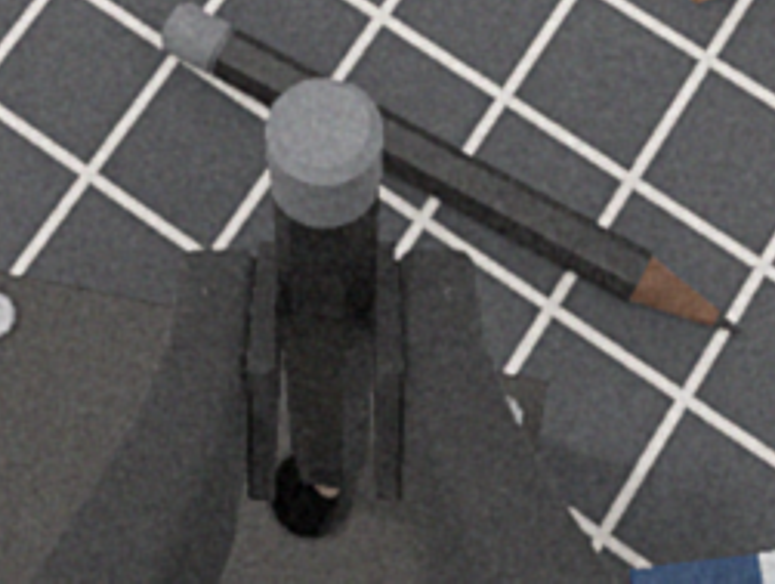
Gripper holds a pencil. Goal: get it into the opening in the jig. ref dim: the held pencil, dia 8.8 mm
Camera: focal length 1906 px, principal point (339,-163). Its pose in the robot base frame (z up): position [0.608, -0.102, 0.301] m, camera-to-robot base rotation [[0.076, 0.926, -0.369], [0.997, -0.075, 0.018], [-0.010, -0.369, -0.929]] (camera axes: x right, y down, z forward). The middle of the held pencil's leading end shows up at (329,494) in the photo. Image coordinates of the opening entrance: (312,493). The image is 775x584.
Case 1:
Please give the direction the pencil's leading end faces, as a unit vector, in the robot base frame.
[0.21, -0.03, -0.98]
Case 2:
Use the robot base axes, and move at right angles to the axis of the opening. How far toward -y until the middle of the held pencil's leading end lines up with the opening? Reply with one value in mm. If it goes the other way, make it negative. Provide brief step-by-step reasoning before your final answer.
Move to the right ≈ -2.1 mm, along [0.07, 0.99, -0.10]
Move toward the bottom of the picture ≈ -0.1 mm, along [1.00, -0.08, -0.02]
y: -2.1 × 0.99 + -0.1 × -0.08 = -2.1 mm
Answer: 2.1
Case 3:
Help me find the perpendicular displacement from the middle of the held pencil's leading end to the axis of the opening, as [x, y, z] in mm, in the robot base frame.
[-0.3, -2.0, 0.2]
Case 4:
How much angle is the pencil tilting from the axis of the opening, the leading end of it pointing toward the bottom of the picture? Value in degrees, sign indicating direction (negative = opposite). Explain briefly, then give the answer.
Leading end at (329,494)
50 mm back along its center line: (327,352)
If it were straight, that would be at (373,478)
The difference has a component of 127.2 px toward the top of the picture
At about 10.92 px/mm, that's 127.2 / 10.92 = 11.6 mm
Its back end leans asin(11.6 / 50) = 13° that way, so its leading end points toward the bottom of the picture
Answer: 13
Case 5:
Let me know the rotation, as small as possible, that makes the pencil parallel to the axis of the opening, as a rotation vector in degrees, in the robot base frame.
[-4, 14, -1]
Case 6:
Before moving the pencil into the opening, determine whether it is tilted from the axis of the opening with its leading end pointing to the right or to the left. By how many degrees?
5 deg right
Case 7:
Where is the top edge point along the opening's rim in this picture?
(312,448)
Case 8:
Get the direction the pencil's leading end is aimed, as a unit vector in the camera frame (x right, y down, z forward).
[0.00, 0.56, 0.83]
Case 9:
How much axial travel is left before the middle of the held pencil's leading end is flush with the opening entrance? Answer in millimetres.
Can't tell exactly from nearly end-on: about 0 to 6 mm. A look from the side would help.
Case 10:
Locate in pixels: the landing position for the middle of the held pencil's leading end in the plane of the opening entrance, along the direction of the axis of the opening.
(329,494)
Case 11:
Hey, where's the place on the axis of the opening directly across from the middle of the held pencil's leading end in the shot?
(312,493)
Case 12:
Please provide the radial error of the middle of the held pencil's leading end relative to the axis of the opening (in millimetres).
2.1
